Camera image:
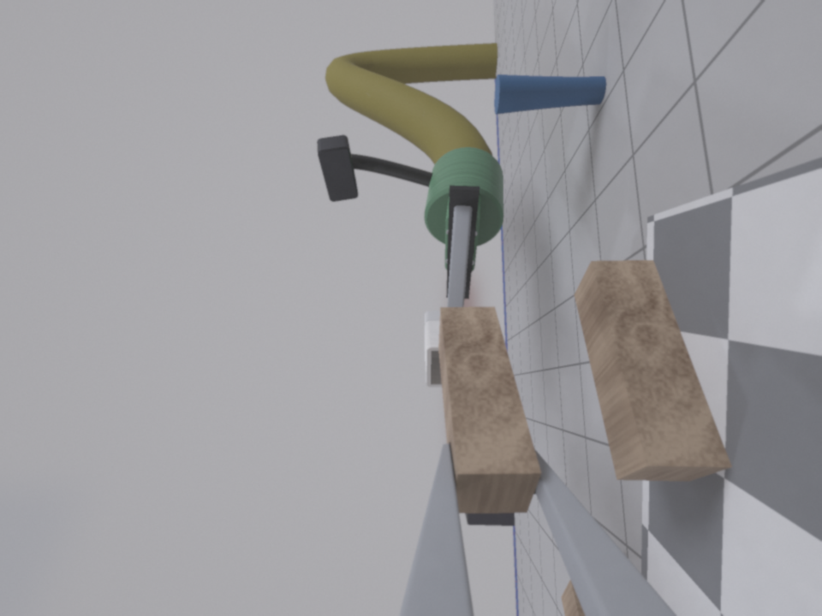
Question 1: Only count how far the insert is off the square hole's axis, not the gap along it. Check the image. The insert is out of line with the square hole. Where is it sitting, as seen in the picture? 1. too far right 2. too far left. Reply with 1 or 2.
1
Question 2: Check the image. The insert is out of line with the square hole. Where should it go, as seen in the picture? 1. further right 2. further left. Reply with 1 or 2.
2
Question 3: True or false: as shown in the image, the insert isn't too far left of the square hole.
True
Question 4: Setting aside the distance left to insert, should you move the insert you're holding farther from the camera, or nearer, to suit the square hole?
Farther
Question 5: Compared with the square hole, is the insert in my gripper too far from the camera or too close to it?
It's too close to the camera.
